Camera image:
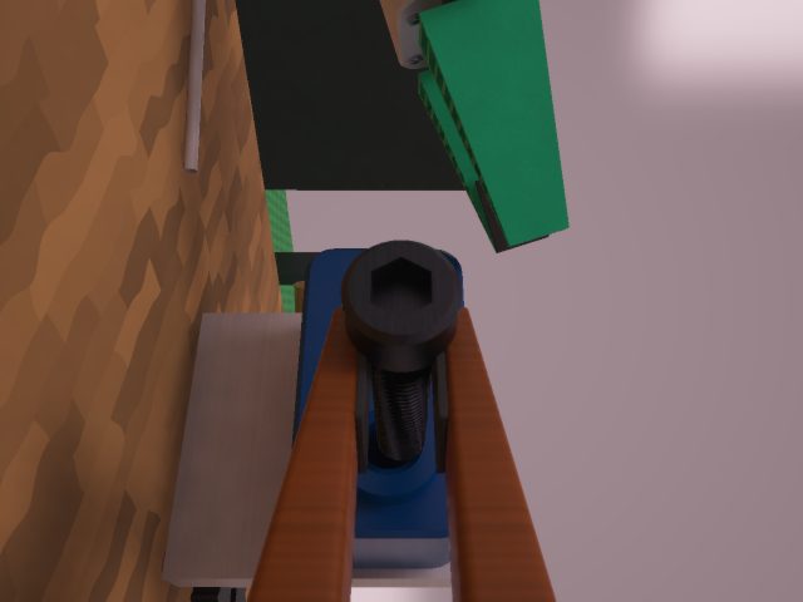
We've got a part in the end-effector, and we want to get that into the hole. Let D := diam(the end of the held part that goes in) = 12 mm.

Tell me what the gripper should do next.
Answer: Move the part 3.2 mm left. Then slide it straight in.

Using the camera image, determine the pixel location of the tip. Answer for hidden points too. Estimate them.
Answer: (401, 438)

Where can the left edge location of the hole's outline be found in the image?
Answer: (361, 440)

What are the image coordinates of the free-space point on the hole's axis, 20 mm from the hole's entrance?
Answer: (387, 411)

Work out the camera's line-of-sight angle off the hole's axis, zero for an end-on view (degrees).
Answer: 18°

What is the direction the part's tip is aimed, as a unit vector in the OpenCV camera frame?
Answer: [0.00, 0.48, 0.88]

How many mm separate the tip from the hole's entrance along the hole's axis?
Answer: 1.7 mm

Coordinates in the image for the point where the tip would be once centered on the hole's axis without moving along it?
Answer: (388, 437)

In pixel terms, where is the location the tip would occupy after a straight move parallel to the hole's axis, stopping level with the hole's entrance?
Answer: (401, 440)

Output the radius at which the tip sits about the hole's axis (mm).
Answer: 3.2 mm
